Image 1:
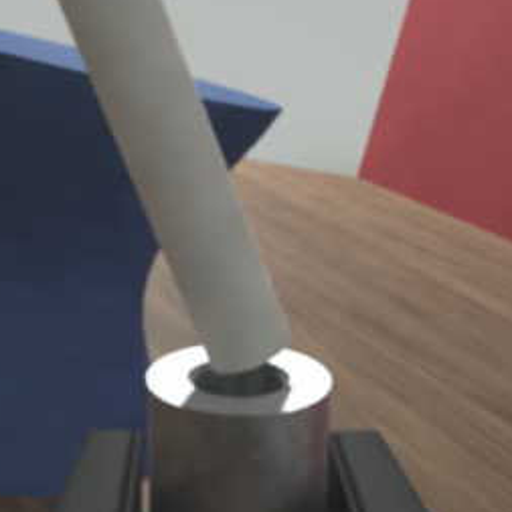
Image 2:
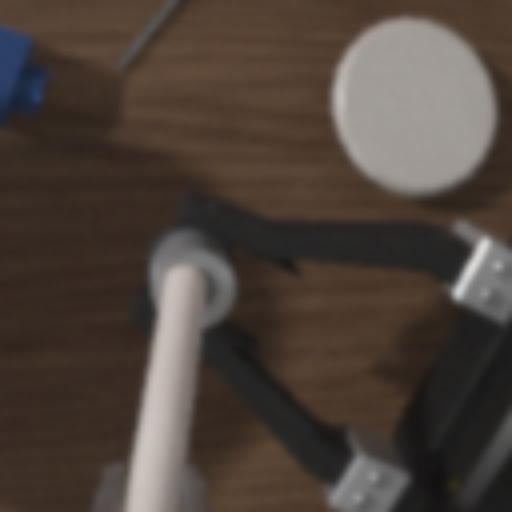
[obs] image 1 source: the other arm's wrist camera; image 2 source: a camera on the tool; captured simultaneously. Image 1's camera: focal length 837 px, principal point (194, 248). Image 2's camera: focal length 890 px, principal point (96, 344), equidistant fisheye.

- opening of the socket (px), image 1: (238, 376)
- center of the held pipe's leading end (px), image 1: (250, 350)
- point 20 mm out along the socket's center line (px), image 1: (240, 187)
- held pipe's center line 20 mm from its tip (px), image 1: (182, 179)
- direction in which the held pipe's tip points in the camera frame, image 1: [0.36, 0.89, 0.26]
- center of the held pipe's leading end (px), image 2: (186, 282)
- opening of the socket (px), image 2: (193, 289)
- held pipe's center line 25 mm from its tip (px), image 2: (175, 355)
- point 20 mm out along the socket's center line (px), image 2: (197, 318)
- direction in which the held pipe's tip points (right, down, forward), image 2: [0.16, -0.66, 0.73]
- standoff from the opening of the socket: 2 mm
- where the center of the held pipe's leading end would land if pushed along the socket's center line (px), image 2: (185, 279)
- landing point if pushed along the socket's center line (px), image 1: (250, 366)
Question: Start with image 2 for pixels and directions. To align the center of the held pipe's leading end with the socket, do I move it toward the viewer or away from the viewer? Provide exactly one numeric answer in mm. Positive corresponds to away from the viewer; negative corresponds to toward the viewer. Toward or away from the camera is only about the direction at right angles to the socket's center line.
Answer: 3
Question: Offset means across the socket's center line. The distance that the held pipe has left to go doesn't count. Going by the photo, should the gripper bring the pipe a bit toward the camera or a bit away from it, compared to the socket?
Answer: A bit away from the camera, 3 mm.
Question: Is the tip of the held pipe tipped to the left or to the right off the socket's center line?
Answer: right
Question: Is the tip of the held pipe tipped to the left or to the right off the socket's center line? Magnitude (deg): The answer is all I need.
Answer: 9.0 degrees right
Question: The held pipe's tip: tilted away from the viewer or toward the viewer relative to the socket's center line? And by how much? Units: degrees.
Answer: 19.6 degrees toward
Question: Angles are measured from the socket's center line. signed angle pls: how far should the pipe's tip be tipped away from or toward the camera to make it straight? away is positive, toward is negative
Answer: +19.6°
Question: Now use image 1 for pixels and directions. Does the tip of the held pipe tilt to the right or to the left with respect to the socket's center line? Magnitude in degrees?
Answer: 21.1 degrees right
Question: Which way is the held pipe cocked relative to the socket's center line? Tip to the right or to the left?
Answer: right
